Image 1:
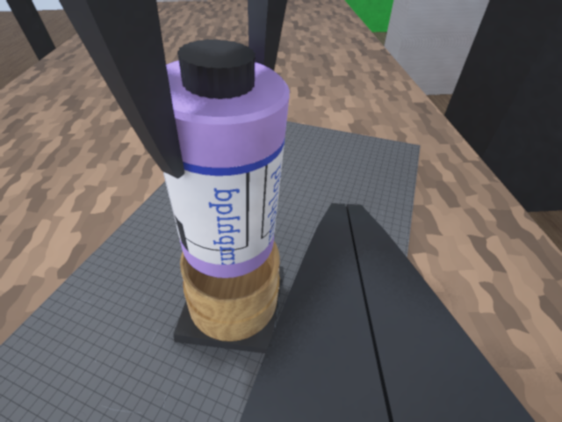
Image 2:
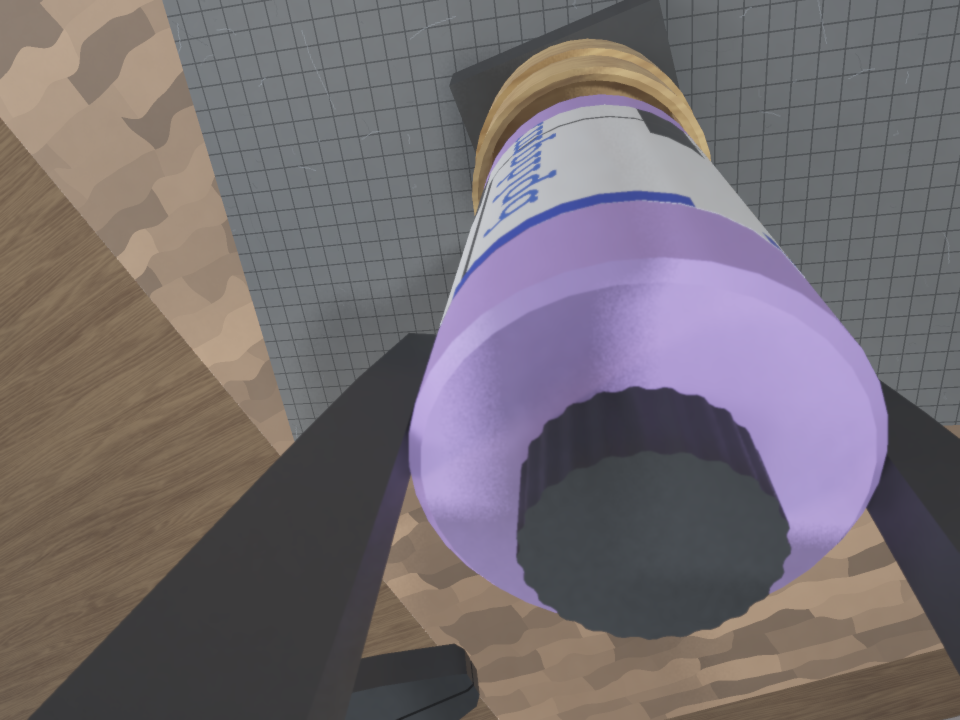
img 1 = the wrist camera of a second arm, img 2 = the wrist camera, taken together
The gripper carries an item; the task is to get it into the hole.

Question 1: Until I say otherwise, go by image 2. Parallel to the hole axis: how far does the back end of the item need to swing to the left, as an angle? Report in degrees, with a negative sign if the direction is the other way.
0
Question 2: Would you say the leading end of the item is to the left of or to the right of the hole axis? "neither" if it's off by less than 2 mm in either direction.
neither
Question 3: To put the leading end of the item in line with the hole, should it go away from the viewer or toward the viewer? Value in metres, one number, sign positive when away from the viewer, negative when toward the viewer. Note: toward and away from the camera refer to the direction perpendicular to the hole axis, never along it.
+0.0011
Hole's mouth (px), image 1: (231, 257)
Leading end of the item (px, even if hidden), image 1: (228, 240)
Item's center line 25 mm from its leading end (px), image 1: (227, 215)
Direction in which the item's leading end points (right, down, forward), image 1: [-0.09, 0.69, 0.72]
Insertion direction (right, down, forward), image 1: [-0.08, 0.69, 0.72]
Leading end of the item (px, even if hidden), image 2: (593, 212)
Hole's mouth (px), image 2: (589, 195)
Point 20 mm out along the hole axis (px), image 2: (593, 217)
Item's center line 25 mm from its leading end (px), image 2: (599, 245)
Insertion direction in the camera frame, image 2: [0.09, -0.52, 0.85]
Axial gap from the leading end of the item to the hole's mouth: 0.0192 m
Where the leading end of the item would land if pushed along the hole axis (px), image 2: (590, 191)
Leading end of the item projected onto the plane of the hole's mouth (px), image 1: (229, 256)
